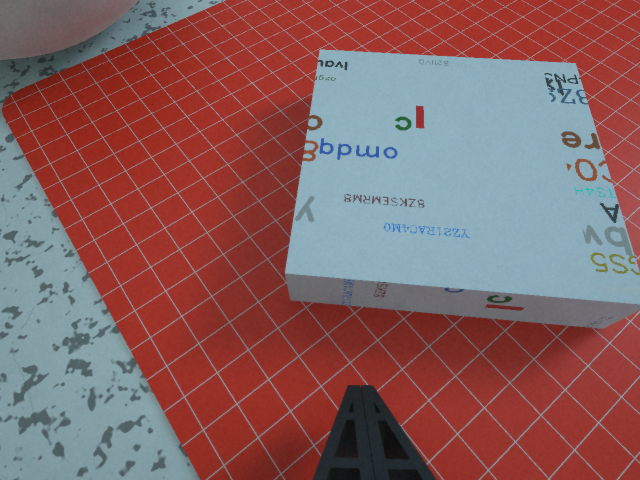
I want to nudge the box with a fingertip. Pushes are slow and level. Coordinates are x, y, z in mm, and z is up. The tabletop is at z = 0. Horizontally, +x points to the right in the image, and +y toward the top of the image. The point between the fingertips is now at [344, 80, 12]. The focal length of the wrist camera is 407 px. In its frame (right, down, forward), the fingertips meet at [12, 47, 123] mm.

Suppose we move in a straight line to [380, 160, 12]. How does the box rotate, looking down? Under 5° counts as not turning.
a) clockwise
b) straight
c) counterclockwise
b

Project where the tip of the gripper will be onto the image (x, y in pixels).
[441, 184]

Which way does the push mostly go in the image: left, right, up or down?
up

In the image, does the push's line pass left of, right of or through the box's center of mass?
Through it
